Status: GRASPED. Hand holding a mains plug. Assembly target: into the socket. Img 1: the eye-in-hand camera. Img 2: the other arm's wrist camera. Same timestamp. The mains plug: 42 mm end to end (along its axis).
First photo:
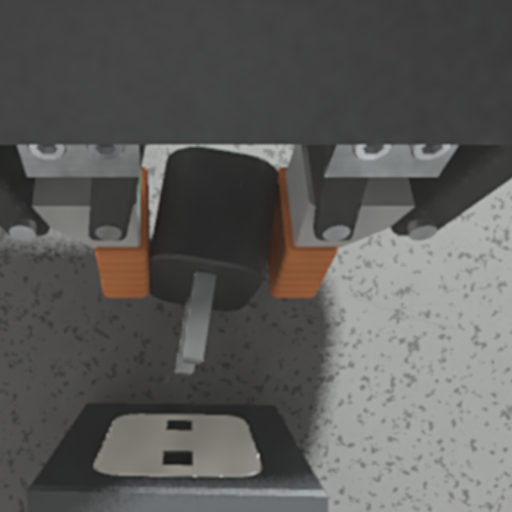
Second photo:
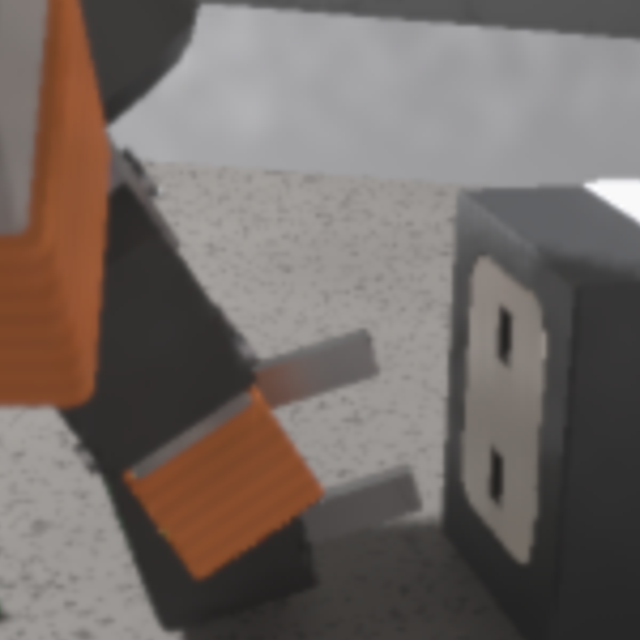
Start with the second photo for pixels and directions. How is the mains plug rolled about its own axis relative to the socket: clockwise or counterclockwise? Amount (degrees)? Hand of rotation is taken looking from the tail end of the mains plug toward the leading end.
2.7° counterclockwise
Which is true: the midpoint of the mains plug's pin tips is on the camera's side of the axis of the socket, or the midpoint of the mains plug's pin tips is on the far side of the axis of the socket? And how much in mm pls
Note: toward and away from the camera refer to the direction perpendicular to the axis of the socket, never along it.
2.1 mm to the far side
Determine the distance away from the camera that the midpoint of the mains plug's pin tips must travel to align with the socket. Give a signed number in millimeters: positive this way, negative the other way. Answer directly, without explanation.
-2.1
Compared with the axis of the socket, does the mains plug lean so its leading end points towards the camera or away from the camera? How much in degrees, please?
15.4° towards
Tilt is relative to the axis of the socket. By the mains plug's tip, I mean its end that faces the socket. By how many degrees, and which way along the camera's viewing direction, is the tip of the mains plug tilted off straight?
15.4° toward the camera
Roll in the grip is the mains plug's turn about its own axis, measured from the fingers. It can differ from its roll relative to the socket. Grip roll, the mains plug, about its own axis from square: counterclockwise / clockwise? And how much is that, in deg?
1.5° counterclockwise
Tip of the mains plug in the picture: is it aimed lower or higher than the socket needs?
higher
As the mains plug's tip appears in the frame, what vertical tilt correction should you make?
Tip tilted down
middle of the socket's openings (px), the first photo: (178, 440)
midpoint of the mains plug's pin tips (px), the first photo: (186, 368)
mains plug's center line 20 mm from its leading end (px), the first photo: (201, 280)
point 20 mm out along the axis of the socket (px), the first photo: (178, 348)
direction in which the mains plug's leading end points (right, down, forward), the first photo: [-0.17, 0.97, -0.19]
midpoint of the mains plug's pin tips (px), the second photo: (396, 419)
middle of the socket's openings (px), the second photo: (500, 408)
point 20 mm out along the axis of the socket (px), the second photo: (369, 417)
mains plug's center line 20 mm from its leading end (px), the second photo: (265, 460)
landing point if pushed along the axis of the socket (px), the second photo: (496, 412)
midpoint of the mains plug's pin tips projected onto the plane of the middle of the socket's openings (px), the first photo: (186, 438)
